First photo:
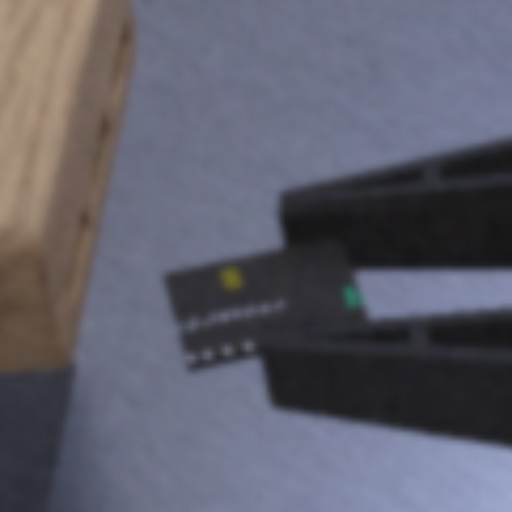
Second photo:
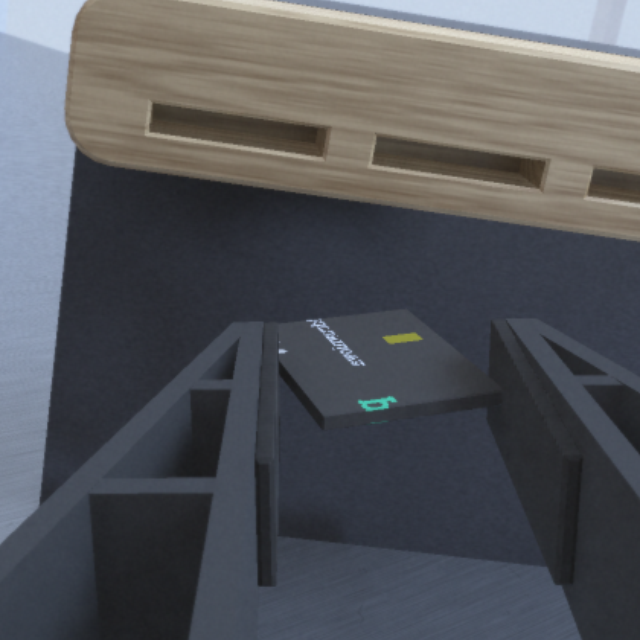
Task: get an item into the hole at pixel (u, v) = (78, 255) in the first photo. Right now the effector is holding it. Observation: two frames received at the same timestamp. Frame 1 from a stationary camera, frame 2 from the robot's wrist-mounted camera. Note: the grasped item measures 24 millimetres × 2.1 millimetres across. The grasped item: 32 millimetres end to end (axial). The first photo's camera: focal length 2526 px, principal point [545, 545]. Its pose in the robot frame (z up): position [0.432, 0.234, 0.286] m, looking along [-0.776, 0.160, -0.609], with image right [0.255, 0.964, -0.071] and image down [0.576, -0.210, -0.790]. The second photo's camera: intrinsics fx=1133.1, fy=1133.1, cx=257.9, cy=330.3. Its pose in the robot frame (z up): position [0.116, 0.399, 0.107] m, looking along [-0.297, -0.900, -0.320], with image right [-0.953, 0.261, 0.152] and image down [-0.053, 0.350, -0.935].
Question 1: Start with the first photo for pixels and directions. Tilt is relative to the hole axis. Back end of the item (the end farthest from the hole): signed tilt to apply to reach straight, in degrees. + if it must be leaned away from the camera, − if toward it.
-11°
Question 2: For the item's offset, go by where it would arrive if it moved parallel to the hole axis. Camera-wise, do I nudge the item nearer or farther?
nearer
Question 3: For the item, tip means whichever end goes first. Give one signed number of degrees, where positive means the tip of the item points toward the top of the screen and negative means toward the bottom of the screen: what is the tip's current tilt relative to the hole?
-8
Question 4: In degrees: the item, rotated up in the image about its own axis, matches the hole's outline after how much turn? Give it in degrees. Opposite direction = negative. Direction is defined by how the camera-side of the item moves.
+10
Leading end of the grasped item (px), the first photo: [175, 322]
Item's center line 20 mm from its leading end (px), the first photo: [289, 297]
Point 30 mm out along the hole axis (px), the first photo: [264, 240]
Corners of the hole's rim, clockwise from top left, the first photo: [85, 202], [90, 225], [71, 310], [66, 287]
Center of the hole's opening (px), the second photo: [238, 130]
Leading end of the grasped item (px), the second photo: [330, 323]
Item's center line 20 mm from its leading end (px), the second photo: [379, 374]
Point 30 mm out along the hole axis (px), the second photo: [244, 170]
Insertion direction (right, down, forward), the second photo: [-0.04, -0.33, 0.94]
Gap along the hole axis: 10.3 mm
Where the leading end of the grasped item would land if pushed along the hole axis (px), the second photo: [323, 302]
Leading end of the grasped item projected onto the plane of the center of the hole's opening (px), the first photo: [116, 326]
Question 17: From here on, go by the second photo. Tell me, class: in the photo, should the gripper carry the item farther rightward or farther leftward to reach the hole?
It should carry it farther leftward.
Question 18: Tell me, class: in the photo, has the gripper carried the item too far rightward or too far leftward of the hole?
It has carried it too far rightward.
